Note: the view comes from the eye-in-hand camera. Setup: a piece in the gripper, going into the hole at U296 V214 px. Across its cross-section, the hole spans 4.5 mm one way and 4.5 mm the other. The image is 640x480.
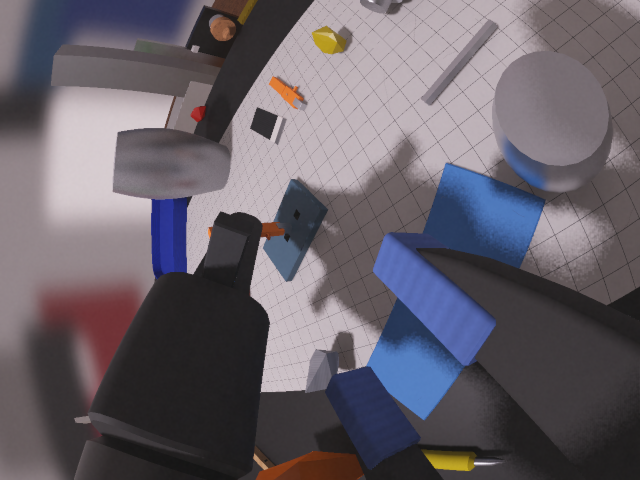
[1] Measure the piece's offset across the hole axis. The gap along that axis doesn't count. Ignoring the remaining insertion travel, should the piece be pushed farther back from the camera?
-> No.
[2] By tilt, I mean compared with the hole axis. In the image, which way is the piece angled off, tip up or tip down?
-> Tip up
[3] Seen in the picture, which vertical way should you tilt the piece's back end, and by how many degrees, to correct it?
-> Up, 3°
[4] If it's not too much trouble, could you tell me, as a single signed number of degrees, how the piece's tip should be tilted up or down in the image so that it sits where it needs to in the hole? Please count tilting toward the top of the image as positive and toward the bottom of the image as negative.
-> -3°
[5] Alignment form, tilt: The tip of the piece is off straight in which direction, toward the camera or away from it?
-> The tip is off straight by 7° toward the camera.
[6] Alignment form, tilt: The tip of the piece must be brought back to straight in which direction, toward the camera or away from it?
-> The tip must be brought back 7° away from the camera.
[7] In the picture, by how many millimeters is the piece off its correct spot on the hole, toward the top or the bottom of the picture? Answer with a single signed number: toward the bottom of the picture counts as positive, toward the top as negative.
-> +7.0 mm
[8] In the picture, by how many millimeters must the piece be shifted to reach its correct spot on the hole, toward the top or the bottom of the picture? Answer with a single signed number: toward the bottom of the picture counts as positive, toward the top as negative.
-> -7.0 mm
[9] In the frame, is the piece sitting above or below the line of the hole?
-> Below
